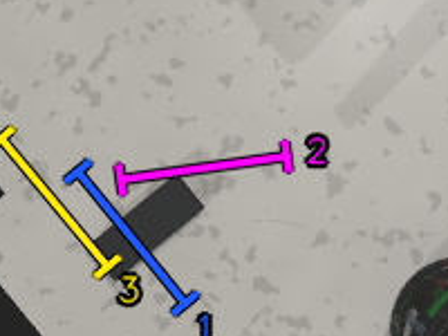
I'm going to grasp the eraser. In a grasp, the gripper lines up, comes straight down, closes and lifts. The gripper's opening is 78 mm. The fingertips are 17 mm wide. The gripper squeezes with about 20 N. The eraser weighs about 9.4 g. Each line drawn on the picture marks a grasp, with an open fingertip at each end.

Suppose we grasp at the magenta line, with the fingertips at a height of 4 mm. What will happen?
A finger catches its edge, and pushes it aside.
